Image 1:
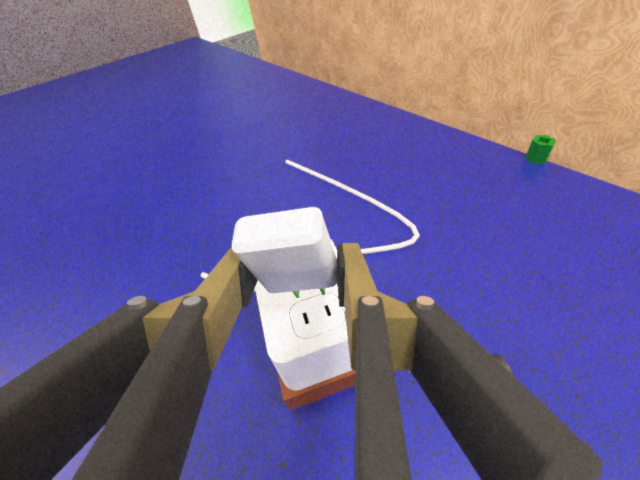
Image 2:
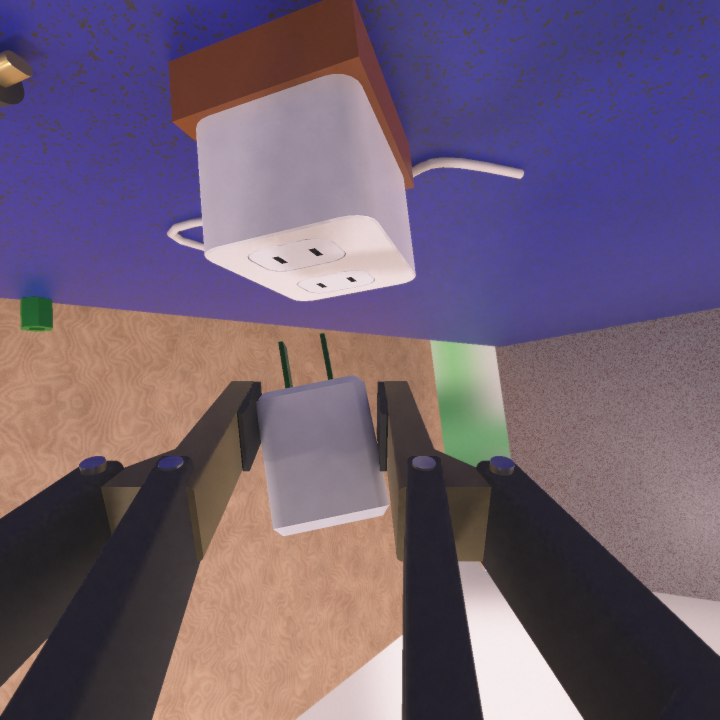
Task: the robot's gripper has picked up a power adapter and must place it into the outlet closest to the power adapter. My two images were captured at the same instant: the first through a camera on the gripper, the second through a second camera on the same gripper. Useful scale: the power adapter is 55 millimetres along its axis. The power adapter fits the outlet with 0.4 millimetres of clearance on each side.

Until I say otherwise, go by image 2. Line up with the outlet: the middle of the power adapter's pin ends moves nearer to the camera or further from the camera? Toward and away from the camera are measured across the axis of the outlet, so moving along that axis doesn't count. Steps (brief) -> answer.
Image 2: tip at [302, 339], outlet at [297, 256]
Image 1: tip at [311, 290], outlet at [316, 314]
Let g be the gap along the axis, d the offset away from image 2's camera, and s the offset to the right in image 2
s ≈ -1.0 mm
In image 2 it looks 25.1 mm out along the axis: 0.94 g + 0.34 d = 25.1
In image 1 it looks 11.3 mm out along the axis: 0.5 g + 0.82 d + 0.28 s = 11.3
Solving: g = 27.7 mm, d = -2.8 mm
Final answer: Further
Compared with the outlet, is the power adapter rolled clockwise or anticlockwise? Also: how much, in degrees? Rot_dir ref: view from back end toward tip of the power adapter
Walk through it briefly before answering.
Across its tip, its midline runs from [279, 344] to [325, 335]
Matched to the outlet, that would run from [282, 346] to [323, 333]
So it's rolled about 18° clockwise
Final answer: Clockwise, 18 deg
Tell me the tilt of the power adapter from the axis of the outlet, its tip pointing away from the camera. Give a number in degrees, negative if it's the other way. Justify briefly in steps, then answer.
If it were straight, the power adapter would be seen about 80° from end-on
It's seen about 71° from end-on
Its back end leans 80 - 71 = 9° nearer to the camera, so its tip points further from the camera
Final answer: 9
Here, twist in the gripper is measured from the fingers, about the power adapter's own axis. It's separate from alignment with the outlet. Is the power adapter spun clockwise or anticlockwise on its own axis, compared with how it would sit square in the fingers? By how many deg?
Anticlockwise, 1 deg
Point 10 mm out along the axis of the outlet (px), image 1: [314, 304]
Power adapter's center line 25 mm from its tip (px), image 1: [297, 266]
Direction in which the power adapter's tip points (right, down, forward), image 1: [0.19, 0.57, 0.80]
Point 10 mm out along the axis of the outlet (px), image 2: [300, 286]
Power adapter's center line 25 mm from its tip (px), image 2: [316, 419]
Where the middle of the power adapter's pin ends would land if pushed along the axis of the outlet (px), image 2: [294, 253]
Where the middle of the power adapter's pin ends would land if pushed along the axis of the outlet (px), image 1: [318, 319]
